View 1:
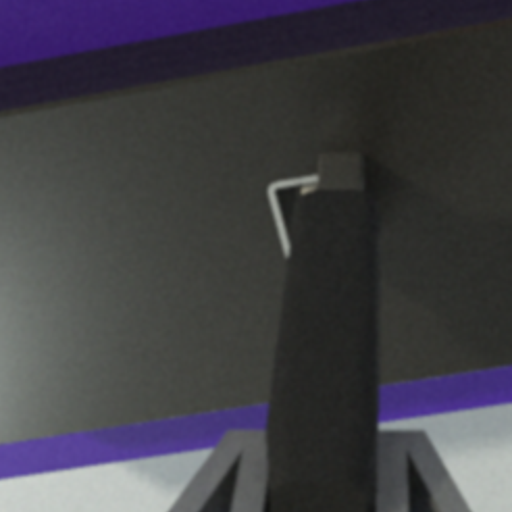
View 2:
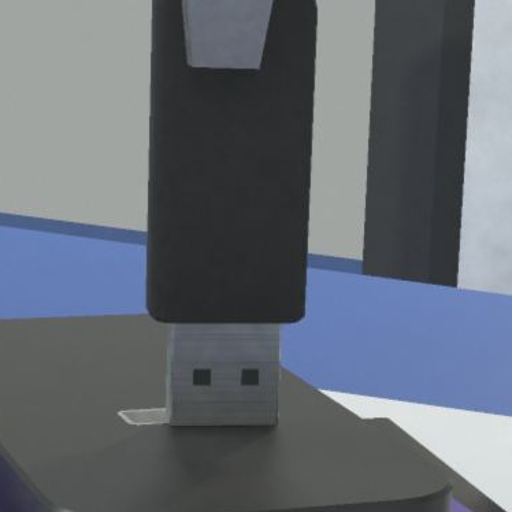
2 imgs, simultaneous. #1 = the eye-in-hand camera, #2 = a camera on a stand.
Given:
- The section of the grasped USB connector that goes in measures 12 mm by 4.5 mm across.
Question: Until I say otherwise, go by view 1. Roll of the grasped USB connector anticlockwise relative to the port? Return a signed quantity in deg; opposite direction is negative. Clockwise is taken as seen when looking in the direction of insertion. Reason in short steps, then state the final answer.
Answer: Across its leading end, its midline runs from [321, 202] to [363, 202]
Matched to the port, that would run from [321, 205] to [362, 198]
So it's rolled about 11° clockwise
=> -11

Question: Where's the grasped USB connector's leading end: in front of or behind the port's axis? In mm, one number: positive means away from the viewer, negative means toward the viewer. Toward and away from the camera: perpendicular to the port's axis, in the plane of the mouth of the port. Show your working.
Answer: View 1: leading end at [342, 202], port at [308, 233]
View 2: leading end at [221, 422], port at [181, 415]
Let g be the gap along the axis, d the offset away from view 1's camera, and s the offset to the right in view 1
s ≈ 3.3 mm
In view 1 it looks -3.7 mm out along the axis: 0.52 g + 0.86 d - 0.02 s = -3.7
In view 2 it looks -0.7 mm out along the axis: 0.97 g - 0.01 d - 0.26 s = -0.7
Solving: g = 0.1 mm, d = -4.3 mm
=> -4.3

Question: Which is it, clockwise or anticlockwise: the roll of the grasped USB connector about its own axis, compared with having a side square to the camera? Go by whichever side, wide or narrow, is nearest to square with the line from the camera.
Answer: anticlockwise
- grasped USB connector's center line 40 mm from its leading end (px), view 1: [326, 449]
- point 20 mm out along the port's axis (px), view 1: [297, 341]
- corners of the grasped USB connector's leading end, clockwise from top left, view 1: [319, 152], [362, 152], [363, 250], [322, 250]
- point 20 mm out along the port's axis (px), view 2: [186, 238]
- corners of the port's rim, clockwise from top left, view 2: [121, 412], [226, 406], [241, 417], [134, 424]
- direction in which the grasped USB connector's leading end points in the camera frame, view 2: [-0.05, 0.97, 0.24]
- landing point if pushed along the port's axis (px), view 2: [221, 423]
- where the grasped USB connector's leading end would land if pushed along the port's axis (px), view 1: [342, 201]
